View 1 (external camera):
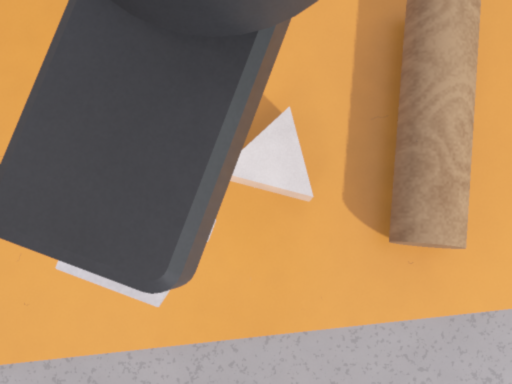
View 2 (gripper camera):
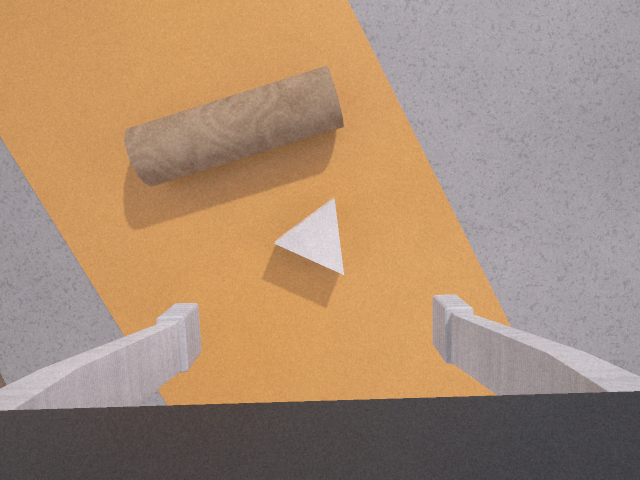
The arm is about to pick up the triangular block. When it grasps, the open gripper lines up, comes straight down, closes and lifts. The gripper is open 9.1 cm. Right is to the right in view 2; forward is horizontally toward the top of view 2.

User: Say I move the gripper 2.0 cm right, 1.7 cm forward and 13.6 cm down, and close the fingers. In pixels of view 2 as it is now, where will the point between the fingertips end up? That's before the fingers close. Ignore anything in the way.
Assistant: [346, 238]

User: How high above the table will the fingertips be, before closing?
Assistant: 1.1 cm

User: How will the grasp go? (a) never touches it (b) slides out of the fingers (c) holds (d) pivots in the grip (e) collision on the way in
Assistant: e

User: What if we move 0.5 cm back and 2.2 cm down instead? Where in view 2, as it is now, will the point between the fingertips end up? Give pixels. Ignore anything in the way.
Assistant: [316, 319]

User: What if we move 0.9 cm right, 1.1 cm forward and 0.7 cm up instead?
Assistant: [339, 303]
